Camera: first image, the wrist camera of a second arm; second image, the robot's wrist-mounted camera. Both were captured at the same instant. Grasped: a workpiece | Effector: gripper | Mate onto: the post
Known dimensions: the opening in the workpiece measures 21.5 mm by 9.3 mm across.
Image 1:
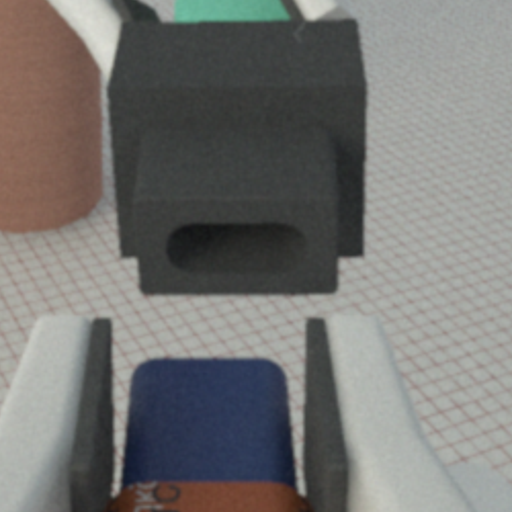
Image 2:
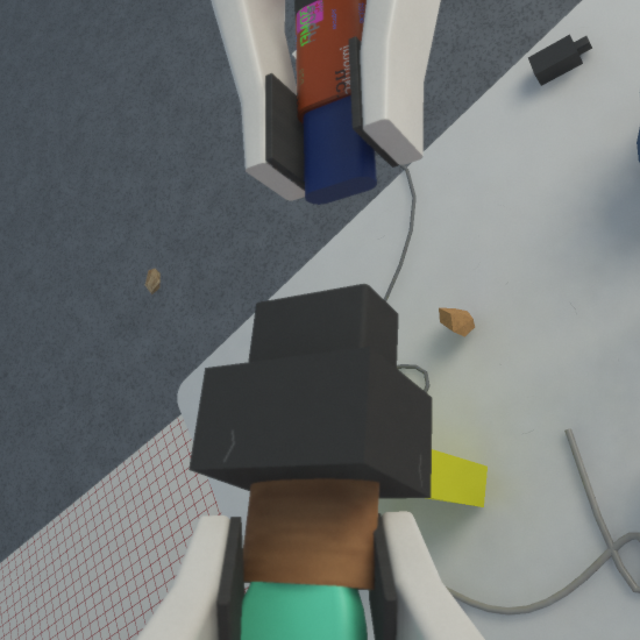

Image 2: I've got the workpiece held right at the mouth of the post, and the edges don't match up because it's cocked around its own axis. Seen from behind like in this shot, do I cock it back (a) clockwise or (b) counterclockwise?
b
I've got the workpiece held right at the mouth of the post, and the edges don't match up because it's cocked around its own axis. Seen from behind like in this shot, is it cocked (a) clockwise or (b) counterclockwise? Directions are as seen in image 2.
a
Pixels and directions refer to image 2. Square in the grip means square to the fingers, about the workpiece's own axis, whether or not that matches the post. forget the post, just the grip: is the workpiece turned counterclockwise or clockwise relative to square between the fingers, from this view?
counterclockwise
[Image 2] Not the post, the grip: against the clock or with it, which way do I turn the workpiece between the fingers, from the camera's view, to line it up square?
with
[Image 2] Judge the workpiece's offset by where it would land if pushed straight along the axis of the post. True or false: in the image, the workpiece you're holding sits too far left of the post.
True
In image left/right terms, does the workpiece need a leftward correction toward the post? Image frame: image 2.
No
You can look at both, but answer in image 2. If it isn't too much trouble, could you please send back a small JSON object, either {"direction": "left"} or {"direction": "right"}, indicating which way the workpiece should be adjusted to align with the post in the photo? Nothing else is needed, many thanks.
{"direction": "right"}
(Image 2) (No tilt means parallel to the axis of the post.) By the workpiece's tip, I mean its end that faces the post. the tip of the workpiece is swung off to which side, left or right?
right
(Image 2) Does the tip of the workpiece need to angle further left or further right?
Further left
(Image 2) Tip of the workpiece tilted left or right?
Right
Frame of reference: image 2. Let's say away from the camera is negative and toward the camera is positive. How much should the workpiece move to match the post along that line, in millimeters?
+0.9 mm
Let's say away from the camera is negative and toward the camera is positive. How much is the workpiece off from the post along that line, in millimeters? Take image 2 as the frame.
-0.9 mm
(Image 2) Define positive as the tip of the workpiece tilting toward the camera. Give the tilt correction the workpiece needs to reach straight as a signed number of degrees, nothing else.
6
